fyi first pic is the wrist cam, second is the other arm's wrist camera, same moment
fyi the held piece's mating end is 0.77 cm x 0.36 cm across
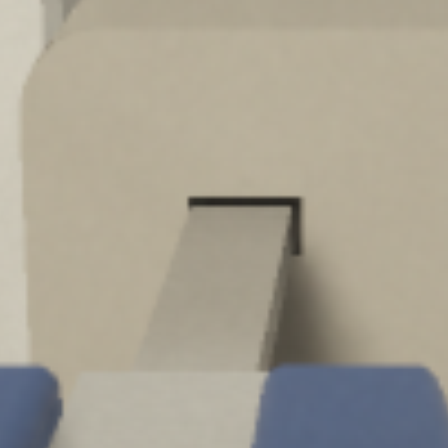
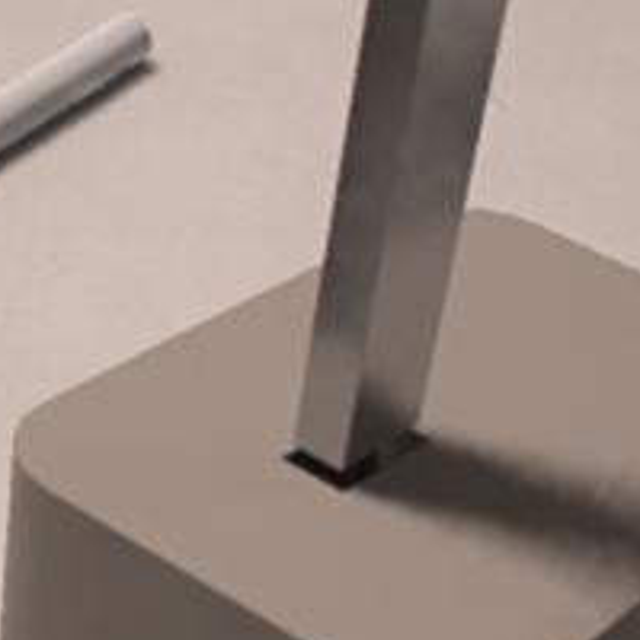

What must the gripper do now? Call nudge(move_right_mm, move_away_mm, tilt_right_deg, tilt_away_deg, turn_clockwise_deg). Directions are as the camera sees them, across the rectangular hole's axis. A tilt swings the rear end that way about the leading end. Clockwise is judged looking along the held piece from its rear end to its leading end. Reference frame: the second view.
nudge(0.1, 0.2, 0, 0, 0)

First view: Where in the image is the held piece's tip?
(241, 229)

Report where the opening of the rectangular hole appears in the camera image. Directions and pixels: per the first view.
(245, 225)

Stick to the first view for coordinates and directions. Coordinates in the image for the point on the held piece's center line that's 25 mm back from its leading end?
(217, 315)

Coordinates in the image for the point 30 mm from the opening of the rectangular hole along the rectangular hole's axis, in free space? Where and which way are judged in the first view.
(219, 330)

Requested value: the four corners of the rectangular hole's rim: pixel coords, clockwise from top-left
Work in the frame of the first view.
(188, 196), (302, 196), (303, 255), (189, 255)

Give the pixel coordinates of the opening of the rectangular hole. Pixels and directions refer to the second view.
(356, 448)

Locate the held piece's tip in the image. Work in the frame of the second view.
(357, 433)

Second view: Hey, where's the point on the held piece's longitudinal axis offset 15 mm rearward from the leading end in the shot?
(400, 202)

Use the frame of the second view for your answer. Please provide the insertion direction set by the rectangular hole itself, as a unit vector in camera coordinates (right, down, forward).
[-0.13, 0.76, 0.63]

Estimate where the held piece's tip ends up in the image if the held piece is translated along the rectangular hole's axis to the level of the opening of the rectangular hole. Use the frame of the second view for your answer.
(353, 449)

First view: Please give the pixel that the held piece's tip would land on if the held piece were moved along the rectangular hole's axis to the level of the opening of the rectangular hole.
(242, 225)
